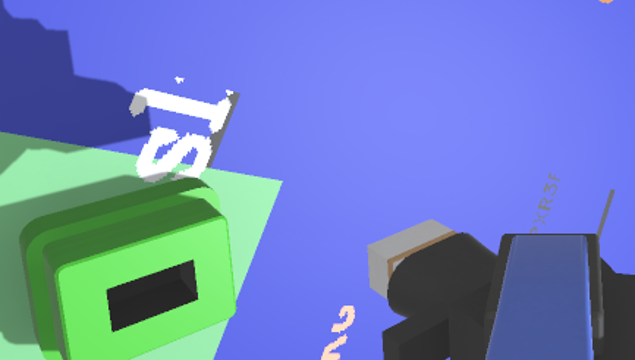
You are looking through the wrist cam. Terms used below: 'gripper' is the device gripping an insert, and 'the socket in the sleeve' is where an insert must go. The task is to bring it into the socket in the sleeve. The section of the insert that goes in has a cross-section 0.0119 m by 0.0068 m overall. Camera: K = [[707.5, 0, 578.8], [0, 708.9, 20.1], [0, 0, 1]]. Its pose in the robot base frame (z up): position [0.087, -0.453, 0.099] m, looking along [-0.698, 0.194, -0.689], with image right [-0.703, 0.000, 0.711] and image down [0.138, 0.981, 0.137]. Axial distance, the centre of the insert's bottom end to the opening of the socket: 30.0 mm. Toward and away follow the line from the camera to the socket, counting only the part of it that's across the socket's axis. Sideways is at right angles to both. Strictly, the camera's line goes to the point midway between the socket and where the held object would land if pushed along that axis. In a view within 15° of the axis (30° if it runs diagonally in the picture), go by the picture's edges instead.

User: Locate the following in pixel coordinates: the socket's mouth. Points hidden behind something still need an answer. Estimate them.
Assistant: (154, 294)
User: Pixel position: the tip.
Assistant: (400, 250)
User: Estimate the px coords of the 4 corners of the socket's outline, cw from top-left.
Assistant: (105, 289), (193, 259), (198, 299), (112, 332)
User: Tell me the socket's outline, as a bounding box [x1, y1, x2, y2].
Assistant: [105, 259, 198, 332]
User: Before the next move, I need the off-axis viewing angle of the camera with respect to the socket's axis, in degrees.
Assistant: 30 degrees
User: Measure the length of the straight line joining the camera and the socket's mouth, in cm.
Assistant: 14.1 cm
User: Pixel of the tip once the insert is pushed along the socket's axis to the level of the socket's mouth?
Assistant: (314, 192)
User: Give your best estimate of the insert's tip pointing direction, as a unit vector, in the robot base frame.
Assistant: [0.04, -0.01, -1.00]
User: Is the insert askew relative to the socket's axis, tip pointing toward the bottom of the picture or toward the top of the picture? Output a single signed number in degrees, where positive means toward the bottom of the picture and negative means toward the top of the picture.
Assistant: 2
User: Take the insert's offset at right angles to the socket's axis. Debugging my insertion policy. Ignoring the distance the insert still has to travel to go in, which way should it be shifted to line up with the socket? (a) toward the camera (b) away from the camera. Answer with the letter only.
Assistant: a
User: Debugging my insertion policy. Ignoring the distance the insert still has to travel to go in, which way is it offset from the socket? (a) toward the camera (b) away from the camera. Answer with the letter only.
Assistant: b
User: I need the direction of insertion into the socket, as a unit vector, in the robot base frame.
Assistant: [0.00, 0.00, -1.00]
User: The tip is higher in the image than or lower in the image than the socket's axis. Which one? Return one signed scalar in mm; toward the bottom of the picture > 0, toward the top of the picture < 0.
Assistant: -27.9
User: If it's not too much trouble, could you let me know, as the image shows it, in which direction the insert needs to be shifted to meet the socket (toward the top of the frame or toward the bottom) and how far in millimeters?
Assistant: Toward the bottom of the frame, 27.9 mm
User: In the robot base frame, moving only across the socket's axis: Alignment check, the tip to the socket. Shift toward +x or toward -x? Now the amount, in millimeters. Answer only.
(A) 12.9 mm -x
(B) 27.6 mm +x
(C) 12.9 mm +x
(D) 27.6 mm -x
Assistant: B
